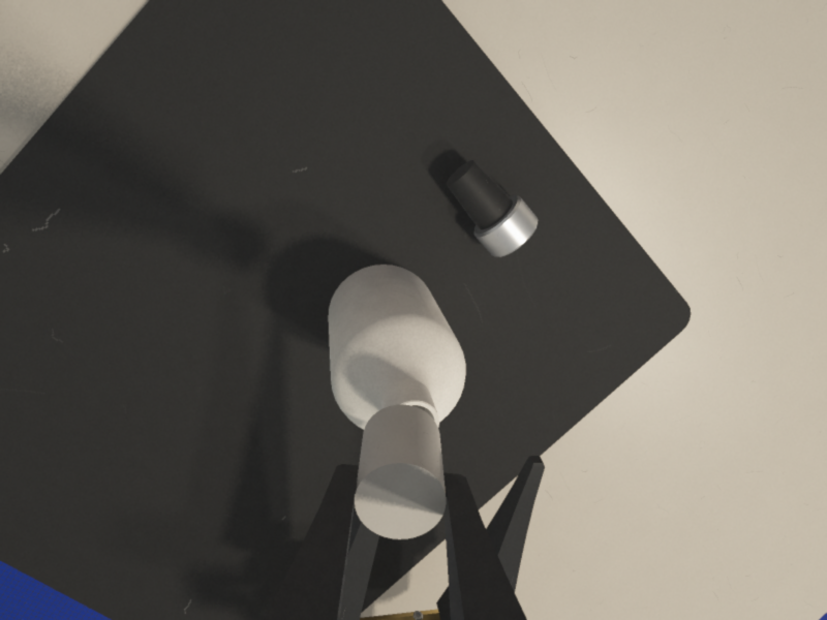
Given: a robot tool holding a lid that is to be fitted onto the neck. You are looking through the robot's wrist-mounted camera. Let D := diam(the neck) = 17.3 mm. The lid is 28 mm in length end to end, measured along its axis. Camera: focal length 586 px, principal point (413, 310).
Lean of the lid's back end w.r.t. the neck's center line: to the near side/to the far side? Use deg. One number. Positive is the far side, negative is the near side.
-2
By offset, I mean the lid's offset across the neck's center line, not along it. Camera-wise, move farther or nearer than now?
Farther
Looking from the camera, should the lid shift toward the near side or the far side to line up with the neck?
Far side
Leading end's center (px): (401, 438)
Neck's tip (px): (413, 424)
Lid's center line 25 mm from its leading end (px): (400, 494)
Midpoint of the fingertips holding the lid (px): (400, 474)
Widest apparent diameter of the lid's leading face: 77 px
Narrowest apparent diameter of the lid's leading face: 66 px
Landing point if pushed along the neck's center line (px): (392, 400)
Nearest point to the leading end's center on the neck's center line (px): (424, 464)
